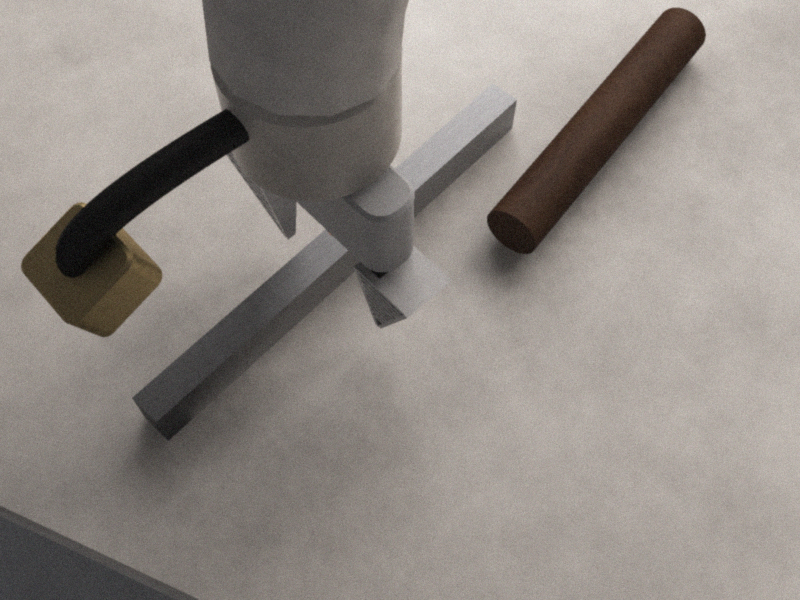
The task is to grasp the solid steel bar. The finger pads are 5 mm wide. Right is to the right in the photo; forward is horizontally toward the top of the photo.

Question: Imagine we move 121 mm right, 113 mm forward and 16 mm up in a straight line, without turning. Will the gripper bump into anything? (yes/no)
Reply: yes
